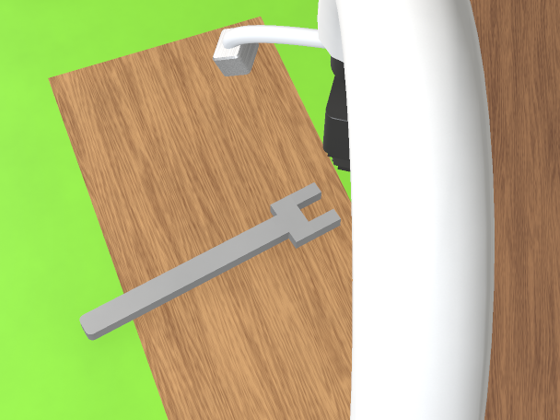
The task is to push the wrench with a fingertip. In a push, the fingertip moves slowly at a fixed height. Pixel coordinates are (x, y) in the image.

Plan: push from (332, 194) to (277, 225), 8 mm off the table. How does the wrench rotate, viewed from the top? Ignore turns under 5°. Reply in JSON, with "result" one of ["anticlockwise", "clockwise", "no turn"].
{"result": "no turn"}
